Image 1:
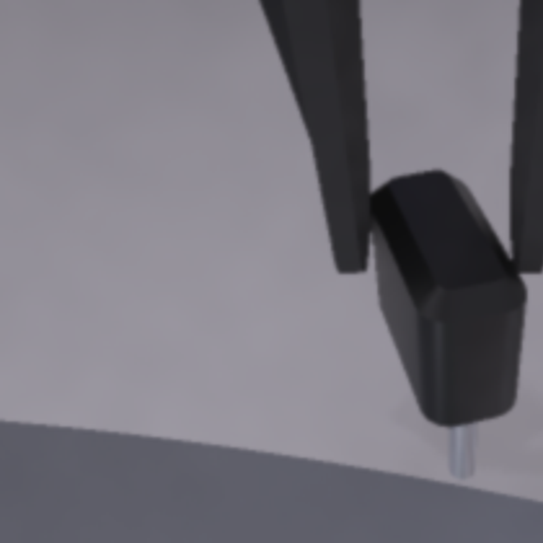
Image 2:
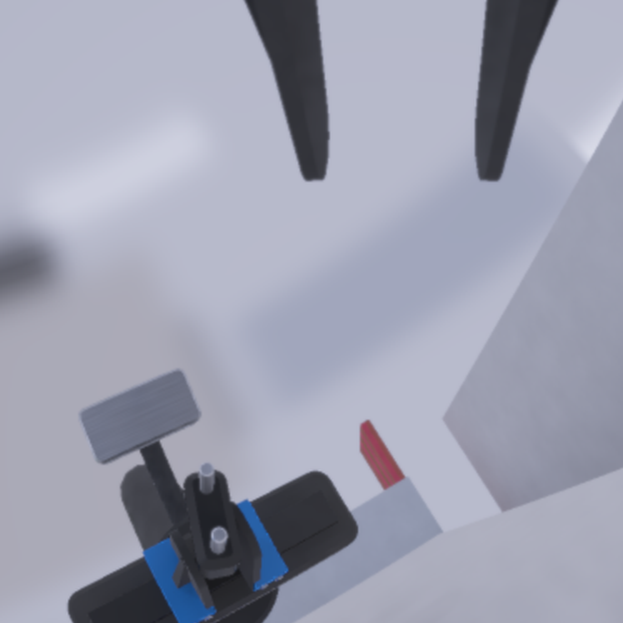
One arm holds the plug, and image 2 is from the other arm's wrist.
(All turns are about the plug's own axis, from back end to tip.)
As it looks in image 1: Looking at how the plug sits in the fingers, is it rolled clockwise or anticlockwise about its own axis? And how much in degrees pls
Anticlockwise, 17°
